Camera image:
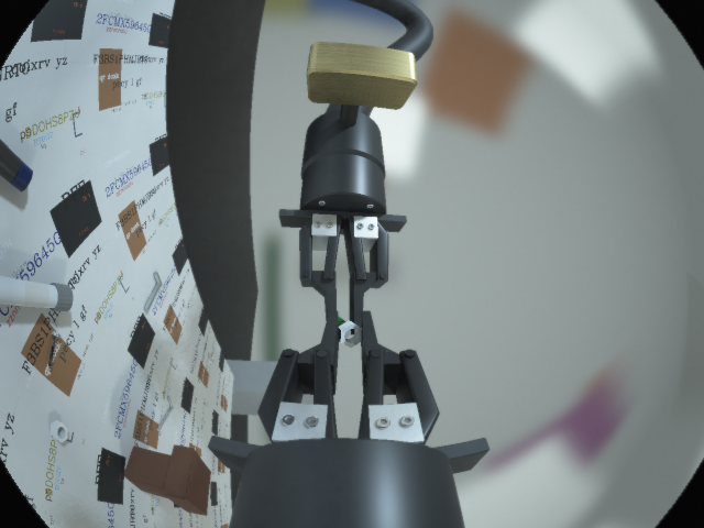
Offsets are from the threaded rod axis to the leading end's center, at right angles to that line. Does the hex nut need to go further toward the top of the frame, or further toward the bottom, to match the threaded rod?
Further toward the bottom
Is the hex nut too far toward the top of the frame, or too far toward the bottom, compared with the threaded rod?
Too far toward the top
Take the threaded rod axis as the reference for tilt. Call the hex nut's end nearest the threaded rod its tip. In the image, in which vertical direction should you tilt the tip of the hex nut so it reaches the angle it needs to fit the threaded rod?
Down
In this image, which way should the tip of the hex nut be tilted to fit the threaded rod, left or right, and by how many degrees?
Right, 10 degrees
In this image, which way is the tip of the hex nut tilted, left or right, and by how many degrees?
Left, 10 degrees
